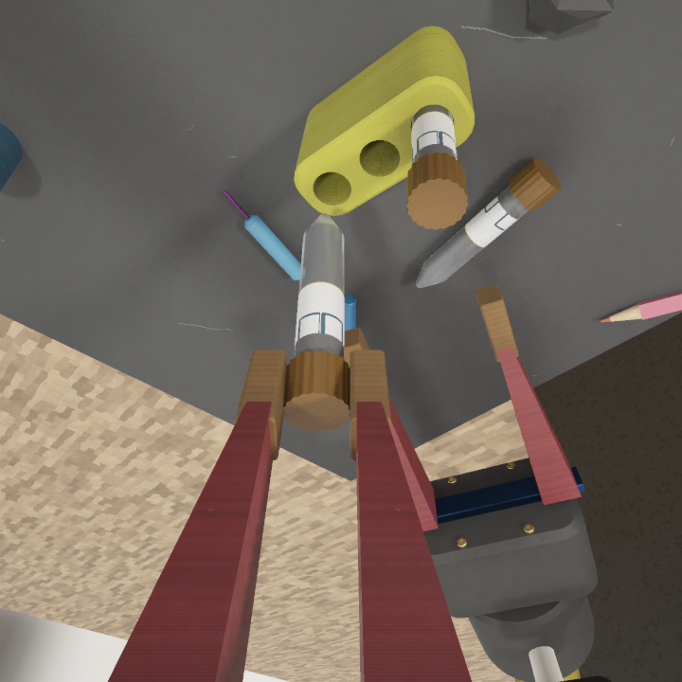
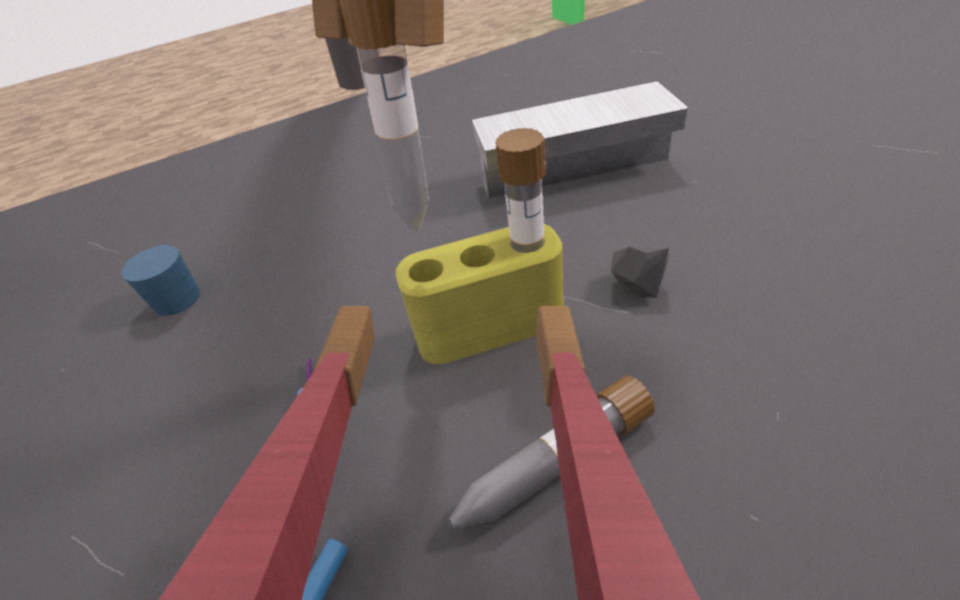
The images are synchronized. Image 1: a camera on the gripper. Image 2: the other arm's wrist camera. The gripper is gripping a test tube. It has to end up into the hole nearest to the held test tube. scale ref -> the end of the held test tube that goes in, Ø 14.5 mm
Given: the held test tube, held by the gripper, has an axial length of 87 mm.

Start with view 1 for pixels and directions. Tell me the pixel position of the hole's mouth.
[332, 189]
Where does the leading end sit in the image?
[324, 217]
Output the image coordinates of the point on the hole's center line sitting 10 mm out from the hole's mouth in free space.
[329, 204]
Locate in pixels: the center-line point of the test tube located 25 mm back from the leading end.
[322, 262]
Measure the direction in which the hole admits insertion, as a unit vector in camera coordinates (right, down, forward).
[0.07, -0.75, 0.66]
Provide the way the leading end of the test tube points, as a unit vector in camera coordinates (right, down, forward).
[0.00, -0.75, 0.66]
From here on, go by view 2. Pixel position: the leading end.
[415, 228]
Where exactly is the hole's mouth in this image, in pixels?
[425, 270]
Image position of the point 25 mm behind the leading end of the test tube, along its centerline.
[405, 174]
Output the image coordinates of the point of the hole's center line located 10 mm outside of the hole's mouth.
[421, 252]
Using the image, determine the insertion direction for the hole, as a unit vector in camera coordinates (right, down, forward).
[0.12, 0.71, 0.69]
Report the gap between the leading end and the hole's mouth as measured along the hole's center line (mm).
20.7
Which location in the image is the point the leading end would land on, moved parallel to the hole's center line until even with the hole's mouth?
[425, 267]
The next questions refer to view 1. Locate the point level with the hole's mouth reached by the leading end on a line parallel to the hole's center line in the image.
[329, 185]
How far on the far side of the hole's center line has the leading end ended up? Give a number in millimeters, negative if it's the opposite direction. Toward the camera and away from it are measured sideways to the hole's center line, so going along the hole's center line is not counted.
-1.4
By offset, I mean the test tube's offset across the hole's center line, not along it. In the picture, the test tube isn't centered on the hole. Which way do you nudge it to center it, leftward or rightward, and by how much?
Rightward, 1.2 mm
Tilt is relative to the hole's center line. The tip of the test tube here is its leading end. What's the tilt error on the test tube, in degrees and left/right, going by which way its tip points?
3.9° left
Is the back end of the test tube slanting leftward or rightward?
It slants rightward.
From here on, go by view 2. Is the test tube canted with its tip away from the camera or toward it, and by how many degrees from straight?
Tip away from the camera, 2.4°
